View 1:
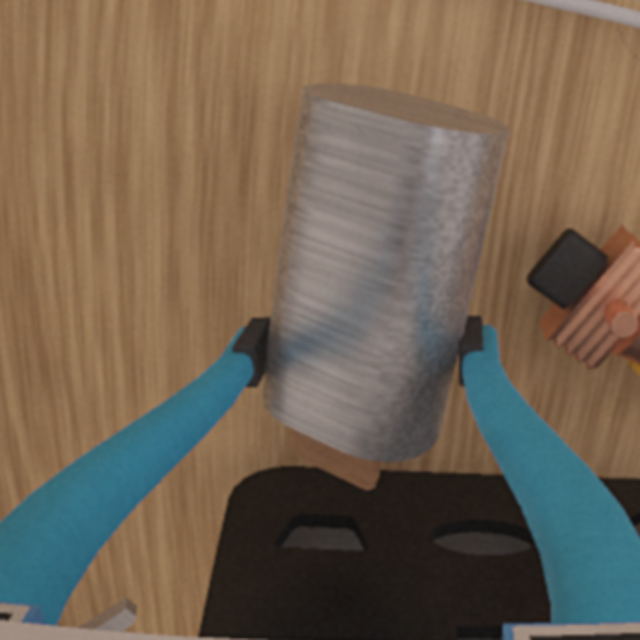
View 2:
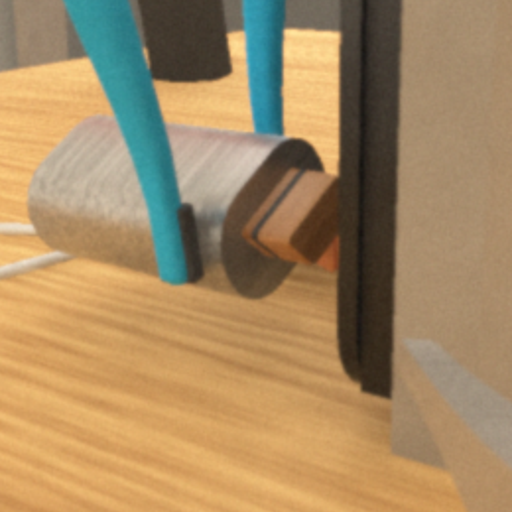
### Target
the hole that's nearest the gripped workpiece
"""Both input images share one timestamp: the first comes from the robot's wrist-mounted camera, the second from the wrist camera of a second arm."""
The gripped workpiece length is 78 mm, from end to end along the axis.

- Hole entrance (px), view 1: [323, 531]
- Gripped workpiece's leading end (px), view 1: [343, 460]
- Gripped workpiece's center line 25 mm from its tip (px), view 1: [359, 361]
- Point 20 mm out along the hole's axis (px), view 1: [323, 462]
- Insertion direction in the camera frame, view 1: [-0.11, 0.86, 0.50]
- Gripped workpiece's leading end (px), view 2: [321, 226]
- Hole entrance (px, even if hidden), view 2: [397, 247]
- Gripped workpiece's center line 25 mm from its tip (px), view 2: [235, 210]
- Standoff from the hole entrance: 20.7 mm
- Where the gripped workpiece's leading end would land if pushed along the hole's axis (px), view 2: [407, 241]
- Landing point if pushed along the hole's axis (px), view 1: [341, 532]

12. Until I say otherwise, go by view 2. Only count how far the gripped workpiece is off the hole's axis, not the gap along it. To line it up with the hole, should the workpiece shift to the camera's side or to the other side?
the camera's side

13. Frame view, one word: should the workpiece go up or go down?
down

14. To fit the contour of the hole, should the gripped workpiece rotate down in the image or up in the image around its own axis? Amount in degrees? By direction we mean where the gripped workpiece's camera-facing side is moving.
31° up

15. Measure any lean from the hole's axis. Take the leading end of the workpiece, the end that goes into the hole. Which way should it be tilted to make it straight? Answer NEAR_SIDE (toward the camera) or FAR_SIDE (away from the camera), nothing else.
FAR_SIDE
